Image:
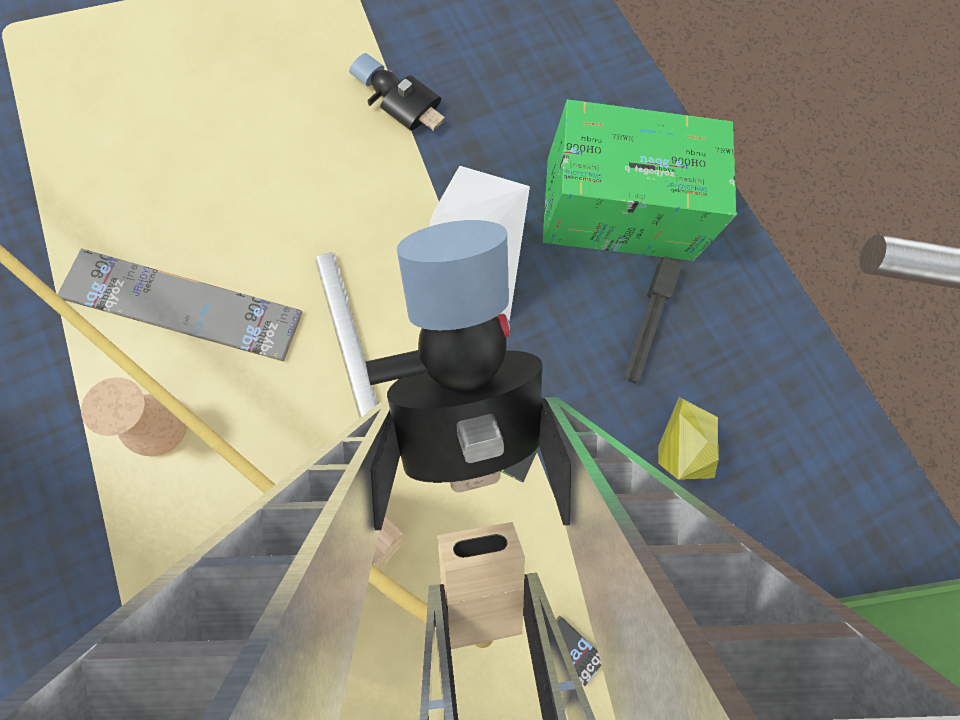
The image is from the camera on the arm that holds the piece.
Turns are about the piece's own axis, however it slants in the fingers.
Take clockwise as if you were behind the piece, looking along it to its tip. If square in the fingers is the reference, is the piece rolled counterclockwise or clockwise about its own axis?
counterclockwise
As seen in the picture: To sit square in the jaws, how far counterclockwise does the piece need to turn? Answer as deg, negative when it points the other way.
-13.4
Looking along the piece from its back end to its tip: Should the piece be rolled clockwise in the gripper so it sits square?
yes
